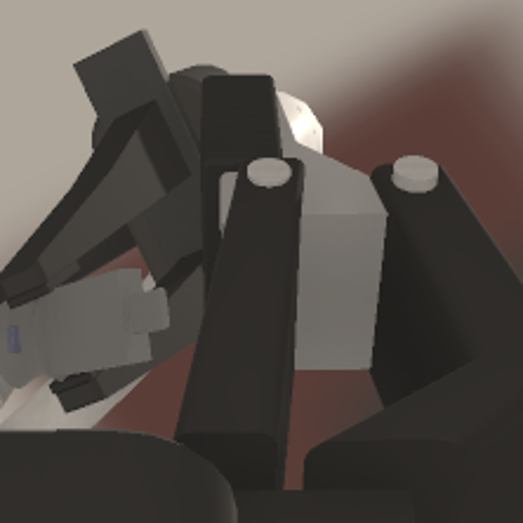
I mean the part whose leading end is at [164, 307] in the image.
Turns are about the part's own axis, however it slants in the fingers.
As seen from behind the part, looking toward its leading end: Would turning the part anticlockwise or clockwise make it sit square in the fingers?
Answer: clockwise
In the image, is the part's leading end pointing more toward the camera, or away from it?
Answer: toward
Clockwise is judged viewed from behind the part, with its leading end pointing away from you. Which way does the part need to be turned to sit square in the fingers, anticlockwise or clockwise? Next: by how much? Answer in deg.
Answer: 24 degrees clockwise
